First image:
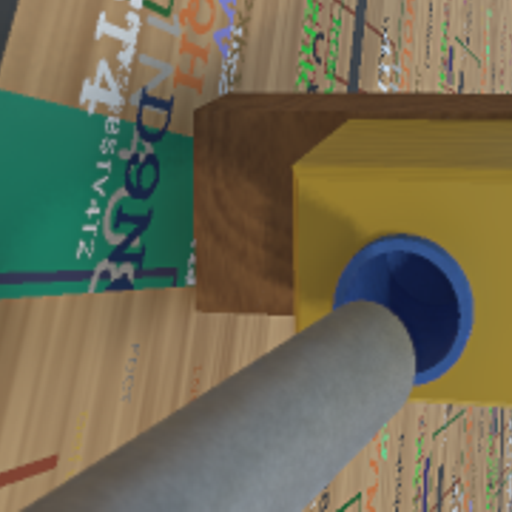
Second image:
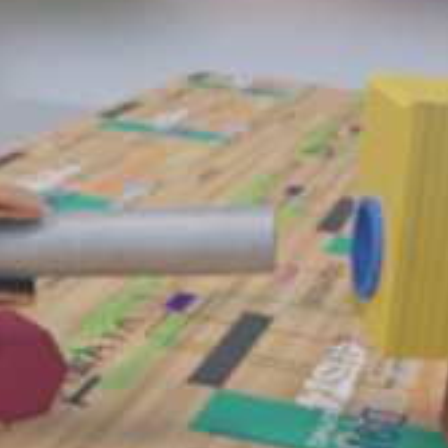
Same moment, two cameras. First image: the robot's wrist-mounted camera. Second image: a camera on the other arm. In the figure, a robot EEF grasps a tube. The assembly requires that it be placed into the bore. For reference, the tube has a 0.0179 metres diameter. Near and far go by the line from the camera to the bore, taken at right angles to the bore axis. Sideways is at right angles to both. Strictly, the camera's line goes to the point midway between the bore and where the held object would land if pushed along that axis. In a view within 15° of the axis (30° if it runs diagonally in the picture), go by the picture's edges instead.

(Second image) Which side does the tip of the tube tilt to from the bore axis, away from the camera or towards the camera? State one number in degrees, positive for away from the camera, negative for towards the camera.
-11.4
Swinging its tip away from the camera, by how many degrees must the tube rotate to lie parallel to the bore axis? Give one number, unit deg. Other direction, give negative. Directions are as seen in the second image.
+11.4
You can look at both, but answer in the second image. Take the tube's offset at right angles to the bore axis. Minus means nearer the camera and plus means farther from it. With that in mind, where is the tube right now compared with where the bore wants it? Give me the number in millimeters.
+2.8 mm
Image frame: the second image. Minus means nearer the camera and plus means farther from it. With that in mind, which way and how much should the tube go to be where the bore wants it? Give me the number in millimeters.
-2.8 mm
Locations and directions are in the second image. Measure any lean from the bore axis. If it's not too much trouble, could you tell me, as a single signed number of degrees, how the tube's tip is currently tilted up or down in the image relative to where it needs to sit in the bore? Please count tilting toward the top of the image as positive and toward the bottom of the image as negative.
+3.6°
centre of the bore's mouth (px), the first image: [401, 312]
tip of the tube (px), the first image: [362, 362]
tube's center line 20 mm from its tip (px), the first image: [300, 413]
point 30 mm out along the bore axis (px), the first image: [346, 409]
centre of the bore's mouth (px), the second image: [361, 247]
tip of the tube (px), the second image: [274, 239]
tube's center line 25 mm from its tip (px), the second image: [178, 241]
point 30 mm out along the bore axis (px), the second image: [247, 242]
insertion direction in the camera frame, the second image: [1.00, 0.04, -0.08]
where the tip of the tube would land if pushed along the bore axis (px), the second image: [359, 243]
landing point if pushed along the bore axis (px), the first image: [401, 296]
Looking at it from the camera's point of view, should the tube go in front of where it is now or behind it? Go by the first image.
behind
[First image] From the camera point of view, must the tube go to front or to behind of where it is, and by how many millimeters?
To behind, 2.5 mm
